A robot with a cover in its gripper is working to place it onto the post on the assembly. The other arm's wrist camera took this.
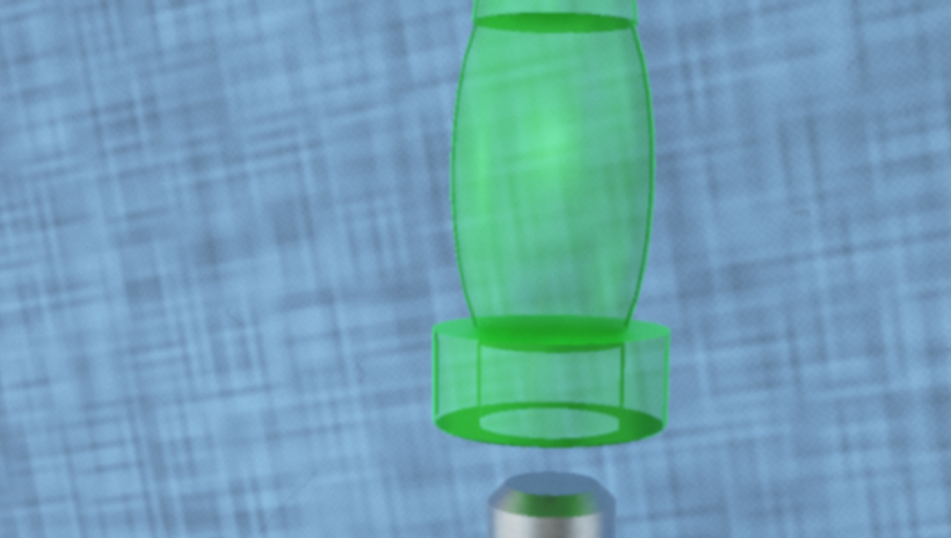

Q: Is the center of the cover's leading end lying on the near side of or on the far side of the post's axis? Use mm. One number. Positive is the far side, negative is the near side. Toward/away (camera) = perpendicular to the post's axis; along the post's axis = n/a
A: -3.5

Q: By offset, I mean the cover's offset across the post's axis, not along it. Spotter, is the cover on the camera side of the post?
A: Yes

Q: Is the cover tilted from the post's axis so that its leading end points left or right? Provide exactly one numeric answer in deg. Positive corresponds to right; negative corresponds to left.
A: 0.0

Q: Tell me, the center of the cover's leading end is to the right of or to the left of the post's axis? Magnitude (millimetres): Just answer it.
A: 0.3 mm left

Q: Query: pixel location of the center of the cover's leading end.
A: (550, 422)

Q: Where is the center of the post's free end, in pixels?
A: (552, 482)

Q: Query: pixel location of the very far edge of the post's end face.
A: (552, 471)

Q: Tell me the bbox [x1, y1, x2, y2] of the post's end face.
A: [505, 471, 598, 495]

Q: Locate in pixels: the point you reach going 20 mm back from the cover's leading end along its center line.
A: (552, 238)

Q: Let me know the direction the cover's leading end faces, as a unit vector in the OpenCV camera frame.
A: [-0.01, 0.98, 0.20]

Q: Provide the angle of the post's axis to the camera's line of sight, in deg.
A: 75.3

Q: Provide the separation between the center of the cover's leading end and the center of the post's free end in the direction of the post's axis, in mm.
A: 7.8

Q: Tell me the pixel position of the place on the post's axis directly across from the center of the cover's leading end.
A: (552, 416)

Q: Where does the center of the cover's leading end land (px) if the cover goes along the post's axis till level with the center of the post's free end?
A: (549, 490)
